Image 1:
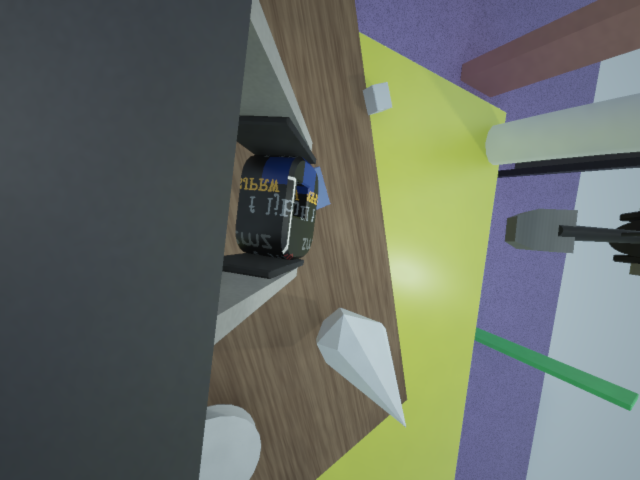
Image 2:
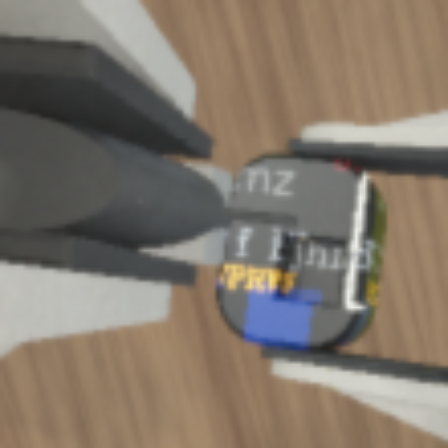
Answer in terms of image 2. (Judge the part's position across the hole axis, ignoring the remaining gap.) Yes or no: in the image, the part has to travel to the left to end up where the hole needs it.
No

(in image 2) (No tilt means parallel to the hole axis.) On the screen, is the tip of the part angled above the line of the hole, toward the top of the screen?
Yes

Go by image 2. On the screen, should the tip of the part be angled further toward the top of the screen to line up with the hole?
No

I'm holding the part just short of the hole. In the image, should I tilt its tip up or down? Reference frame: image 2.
Down

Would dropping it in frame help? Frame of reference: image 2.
Yes

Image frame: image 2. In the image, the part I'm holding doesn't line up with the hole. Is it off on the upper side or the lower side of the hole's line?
upper

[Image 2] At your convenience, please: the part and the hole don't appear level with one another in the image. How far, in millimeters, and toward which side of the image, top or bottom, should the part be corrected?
Toward the bottom, 2.5 mm
